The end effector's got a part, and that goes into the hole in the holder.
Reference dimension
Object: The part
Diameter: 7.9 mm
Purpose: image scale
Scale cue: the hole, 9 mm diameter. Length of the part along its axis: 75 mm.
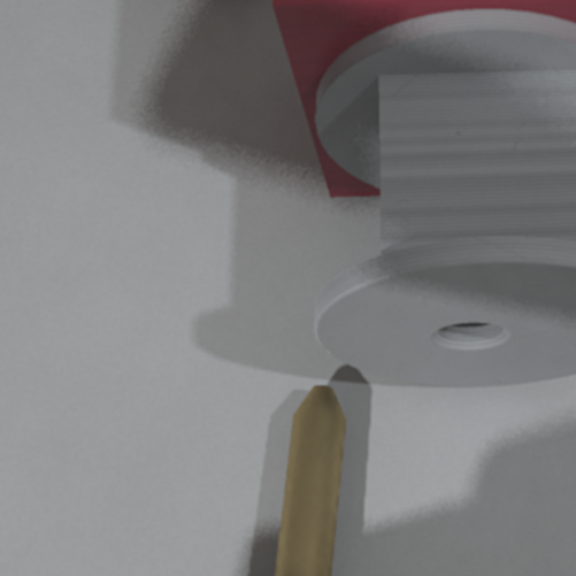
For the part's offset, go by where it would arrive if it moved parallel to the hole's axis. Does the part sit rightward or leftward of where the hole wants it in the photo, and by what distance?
Leftward, 21.0 mm
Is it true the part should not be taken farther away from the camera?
Yes
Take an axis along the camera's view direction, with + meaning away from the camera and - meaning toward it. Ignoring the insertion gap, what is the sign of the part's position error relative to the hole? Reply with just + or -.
+
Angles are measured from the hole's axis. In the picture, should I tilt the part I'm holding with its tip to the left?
Yes
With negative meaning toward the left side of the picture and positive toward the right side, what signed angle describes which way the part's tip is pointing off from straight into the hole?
+5°
